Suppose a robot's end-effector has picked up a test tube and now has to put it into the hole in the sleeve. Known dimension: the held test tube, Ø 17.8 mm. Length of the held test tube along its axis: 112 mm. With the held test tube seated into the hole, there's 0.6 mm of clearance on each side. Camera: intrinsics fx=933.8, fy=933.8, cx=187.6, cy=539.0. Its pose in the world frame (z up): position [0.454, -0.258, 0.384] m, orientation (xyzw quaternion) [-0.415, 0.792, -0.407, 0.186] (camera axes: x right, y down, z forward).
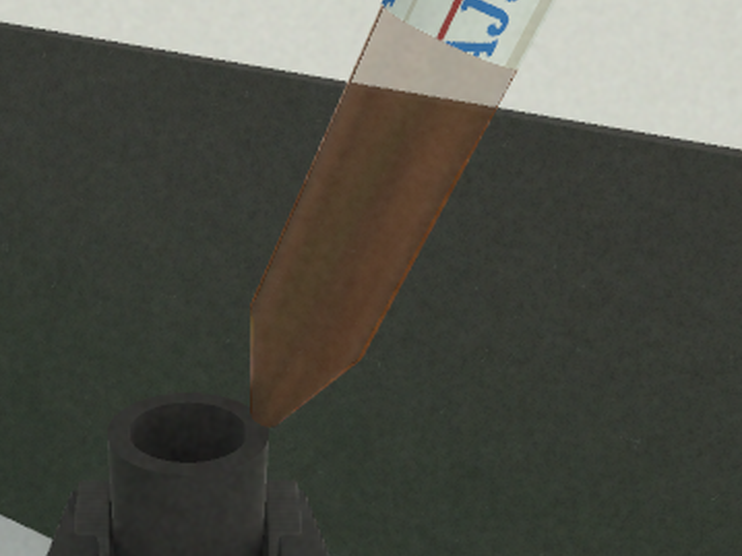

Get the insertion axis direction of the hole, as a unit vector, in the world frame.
[-0.02, -0.04, -1.00]
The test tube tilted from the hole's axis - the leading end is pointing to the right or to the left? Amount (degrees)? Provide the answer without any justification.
20° left
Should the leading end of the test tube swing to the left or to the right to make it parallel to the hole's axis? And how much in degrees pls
20° right
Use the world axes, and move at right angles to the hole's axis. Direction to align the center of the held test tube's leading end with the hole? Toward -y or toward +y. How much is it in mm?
7.5 mm +y
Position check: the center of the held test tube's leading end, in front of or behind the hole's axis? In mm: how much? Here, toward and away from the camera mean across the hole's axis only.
2.7 mm in front
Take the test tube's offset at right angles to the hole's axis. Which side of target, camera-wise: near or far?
Near.
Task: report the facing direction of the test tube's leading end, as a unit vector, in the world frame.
[0.21, 0.22, -0.95]
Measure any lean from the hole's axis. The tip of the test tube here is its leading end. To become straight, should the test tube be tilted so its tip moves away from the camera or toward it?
It should be tilted so its tip moves toward the camera.
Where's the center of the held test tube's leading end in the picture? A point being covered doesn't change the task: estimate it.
(263, 418)
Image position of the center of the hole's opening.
(188, 431)
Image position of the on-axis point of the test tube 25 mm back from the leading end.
(334, 272)
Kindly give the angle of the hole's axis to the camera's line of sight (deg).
60
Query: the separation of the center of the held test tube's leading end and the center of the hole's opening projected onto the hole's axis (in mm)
4.1
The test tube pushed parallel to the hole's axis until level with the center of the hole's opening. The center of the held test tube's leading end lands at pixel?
(262, 441)
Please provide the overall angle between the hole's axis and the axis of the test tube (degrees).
20
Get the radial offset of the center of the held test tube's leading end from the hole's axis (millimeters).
12.1
